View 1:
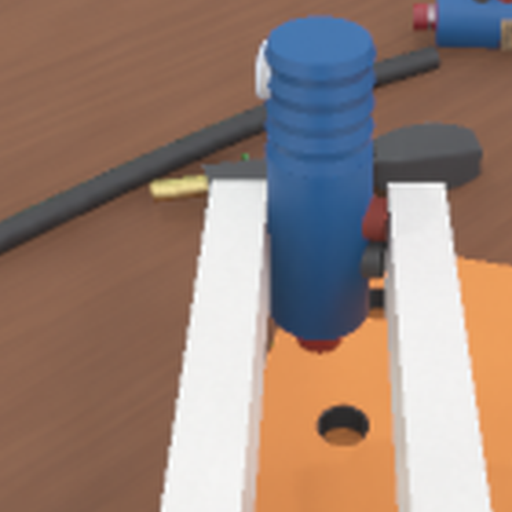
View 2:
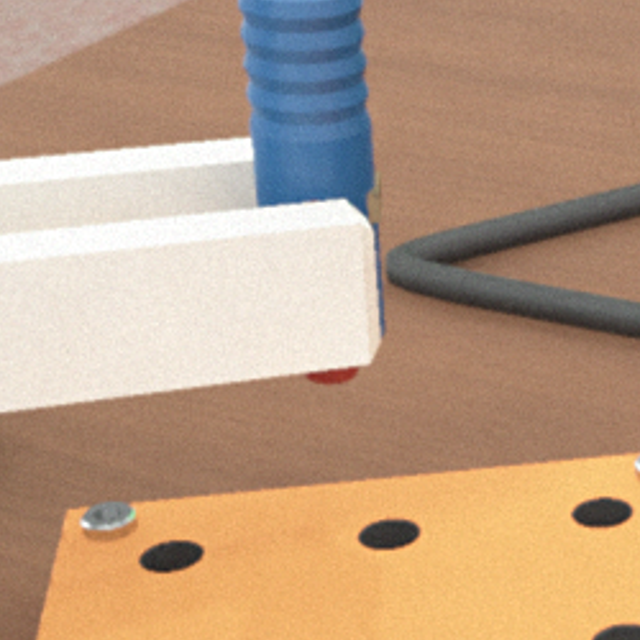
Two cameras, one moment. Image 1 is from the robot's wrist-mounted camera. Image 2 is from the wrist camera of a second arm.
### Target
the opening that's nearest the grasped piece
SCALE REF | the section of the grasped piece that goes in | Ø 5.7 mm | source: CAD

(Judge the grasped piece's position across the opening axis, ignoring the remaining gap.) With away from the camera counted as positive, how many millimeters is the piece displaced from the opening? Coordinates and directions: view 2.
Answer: 3 mm
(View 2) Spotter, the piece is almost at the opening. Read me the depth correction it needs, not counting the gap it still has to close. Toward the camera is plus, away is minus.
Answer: +3 mm
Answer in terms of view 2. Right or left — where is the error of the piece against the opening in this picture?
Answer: Left
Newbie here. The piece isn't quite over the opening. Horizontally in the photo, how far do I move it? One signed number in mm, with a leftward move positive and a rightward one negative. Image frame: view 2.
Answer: -4 mm
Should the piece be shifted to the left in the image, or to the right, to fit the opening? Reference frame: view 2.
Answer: It should be shifted to the right.
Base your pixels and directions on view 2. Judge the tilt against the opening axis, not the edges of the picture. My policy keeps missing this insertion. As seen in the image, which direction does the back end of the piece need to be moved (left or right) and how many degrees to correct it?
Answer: Left, 4 degrees
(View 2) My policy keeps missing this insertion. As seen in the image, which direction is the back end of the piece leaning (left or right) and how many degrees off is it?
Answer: Right, 4 degrees
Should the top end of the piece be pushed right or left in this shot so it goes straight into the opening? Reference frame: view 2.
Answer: Left.
